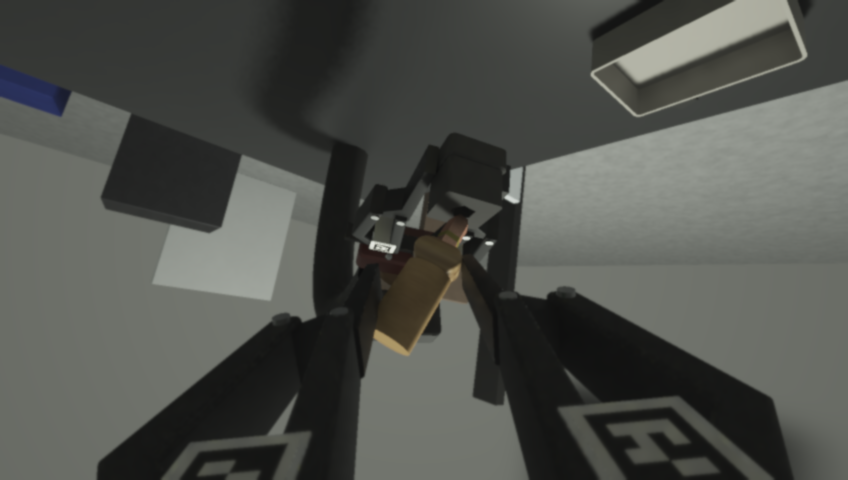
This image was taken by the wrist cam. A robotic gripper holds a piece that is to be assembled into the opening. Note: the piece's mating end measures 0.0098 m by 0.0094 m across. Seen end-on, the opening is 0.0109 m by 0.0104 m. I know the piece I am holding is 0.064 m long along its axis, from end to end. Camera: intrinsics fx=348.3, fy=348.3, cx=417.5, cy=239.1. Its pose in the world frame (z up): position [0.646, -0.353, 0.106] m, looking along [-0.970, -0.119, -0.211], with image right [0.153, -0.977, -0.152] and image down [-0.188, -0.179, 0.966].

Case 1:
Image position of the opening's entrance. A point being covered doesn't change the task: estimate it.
(462, 212)
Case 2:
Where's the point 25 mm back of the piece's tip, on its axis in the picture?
(435, 261)
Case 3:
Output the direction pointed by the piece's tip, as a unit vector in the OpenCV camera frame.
[0.50, -0.72, 0.48]
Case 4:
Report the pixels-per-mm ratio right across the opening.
2.3
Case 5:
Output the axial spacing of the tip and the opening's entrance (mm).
1.5 mm
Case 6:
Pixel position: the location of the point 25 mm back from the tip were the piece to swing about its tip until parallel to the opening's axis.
(458, 271)
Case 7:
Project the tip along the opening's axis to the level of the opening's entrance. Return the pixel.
(462, 216)
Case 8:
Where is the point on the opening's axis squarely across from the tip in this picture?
(462, 215)
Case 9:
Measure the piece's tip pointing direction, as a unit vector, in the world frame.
[-0.26, -0.41, -0.87]
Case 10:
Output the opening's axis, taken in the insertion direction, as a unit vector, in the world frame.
[-0.21, 0.00, -0.98]
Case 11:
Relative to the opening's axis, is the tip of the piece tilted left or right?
Right
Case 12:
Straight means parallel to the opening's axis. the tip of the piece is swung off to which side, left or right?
right
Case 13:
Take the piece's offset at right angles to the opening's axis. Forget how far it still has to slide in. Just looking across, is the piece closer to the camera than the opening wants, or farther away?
farther away
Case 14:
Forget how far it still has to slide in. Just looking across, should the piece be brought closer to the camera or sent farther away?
closer
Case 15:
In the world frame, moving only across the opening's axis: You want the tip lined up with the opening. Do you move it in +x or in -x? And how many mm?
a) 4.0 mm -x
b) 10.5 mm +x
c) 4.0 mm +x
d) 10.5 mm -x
c
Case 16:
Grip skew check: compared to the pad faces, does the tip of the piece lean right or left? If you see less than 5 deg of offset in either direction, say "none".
Right
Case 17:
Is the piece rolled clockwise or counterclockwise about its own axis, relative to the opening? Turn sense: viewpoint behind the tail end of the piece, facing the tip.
Counterclockwise
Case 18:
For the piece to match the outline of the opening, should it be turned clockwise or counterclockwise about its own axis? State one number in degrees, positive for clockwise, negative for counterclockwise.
21
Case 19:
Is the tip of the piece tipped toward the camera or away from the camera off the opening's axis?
Away
